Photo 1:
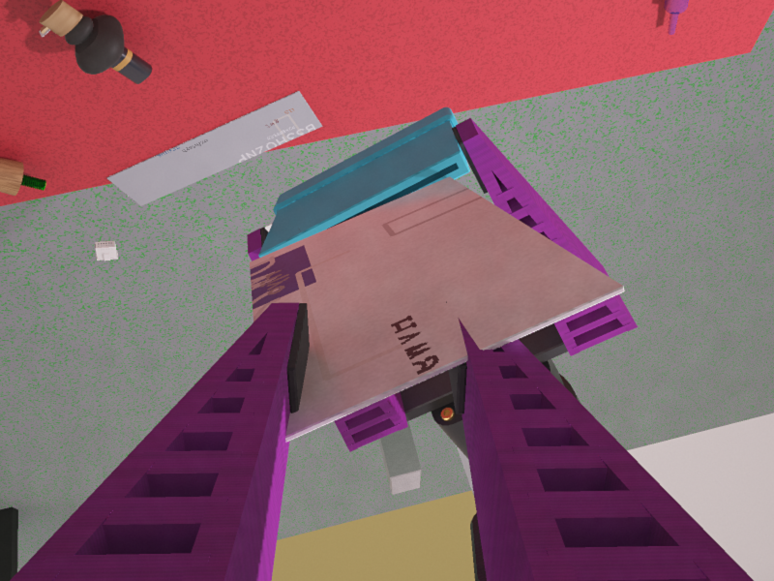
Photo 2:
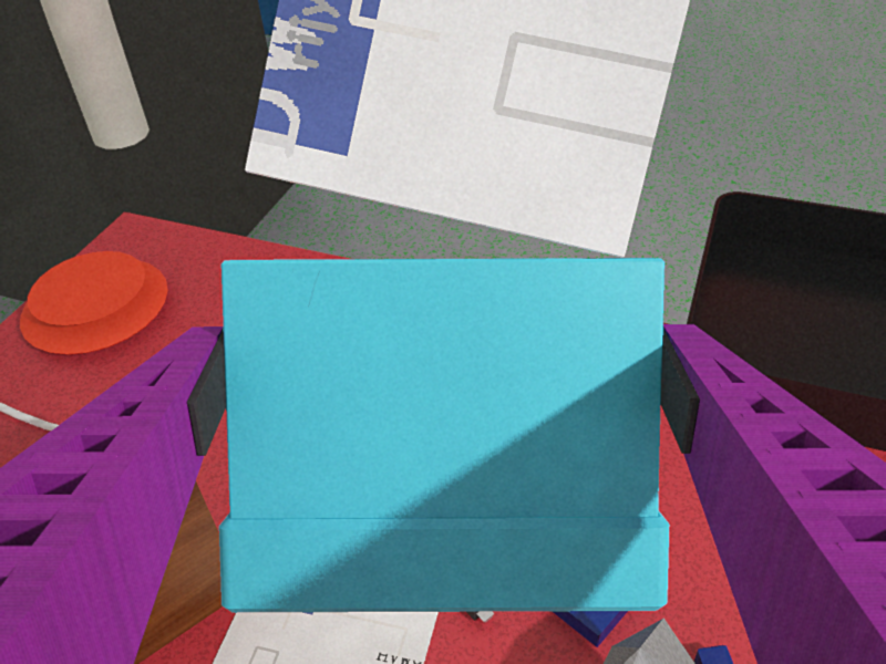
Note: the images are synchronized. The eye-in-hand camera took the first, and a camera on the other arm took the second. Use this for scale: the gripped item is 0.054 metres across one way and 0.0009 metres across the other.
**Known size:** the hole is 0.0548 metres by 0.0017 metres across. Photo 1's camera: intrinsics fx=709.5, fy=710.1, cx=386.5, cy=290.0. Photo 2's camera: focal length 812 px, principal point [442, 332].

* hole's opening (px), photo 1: [361, 214]
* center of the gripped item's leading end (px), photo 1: [350, 220]
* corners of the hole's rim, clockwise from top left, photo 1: [271, 257], [453, 163], [456, 169], [274, 262]
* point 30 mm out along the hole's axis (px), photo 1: [356, 260]
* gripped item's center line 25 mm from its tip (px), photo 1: [368, 247]
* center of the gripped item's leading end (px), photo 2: [429, 213]
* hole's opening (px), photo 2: [442, 259]
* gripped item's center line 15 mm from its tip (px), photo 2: [454, 105]
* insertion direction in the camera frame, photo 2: [0.00, 0.99, 0.11]
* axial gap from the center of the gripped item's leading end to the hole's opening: 6 mm
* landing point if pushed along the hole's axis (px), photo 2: [430, 259]
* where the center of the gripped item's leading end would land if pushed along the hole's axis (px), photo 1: [352, 212]
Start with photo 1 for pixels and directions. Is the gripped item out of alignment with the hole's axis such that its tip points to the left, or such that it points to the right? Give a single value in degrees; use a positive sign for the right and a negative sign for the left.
-10.8
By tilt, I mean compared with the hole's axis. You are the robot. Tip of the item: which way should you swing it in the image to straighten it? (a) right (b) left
a
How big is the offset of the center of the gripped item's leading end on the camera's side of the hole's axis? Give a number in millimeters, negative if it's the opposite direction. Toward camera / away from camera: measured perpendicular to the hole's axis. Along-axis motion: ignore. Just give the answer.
0
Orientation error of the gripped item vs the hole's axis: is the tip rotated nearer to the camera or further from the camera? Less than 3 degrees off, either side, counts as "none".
further
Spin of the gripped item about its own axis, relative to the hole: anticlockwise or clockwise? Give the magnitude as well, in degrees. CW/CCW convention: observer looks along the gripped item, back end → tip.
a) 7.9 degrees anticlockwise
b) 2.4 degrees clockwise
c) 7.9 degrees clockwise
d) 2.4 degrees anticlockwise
c
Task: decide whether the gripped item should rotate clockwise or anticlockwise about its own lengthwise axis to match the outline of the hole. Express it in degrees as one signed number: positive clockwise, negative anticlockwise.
-7.9
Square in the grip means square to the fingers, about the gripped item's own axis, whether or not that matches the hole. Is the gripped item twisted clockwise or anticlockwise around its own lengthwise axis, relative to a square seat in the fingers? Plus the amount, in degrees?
20.7 degrees anticlockwise
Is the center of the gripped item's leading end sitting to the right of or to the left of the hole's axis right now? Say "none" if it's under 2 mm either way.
left
